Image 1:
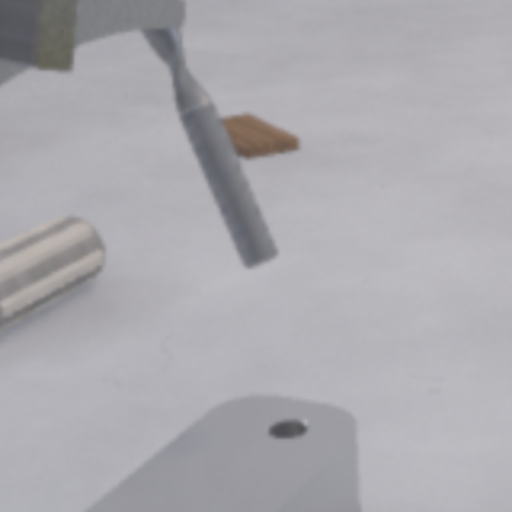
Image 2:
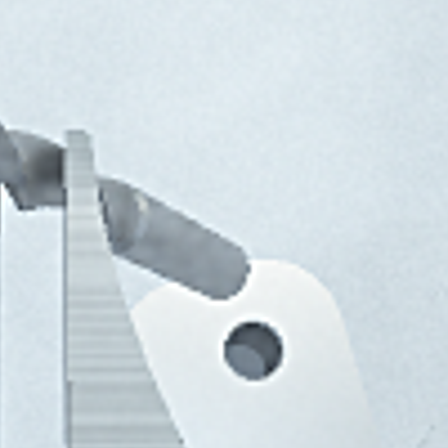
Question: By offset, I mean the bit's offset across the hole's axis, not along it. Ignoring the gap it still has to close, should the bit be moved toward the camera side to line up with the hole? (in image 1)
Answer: Yes

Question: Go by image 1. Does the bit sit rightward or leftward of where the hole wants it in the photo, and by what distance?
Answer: Leftward, 2.1 mm

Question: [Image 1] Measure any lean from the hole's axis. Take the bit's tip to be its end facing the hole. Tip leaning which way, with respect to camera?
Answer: Toward the camera.

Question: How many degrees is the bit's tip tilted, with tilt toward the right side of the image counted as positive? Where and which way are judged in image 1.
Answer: 19°

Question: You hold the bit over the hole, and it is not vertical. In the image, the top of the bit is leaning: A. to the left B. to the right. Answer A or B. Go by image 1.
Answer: A

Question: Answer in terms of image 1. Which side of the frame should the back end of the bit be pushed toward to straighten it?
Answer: Right
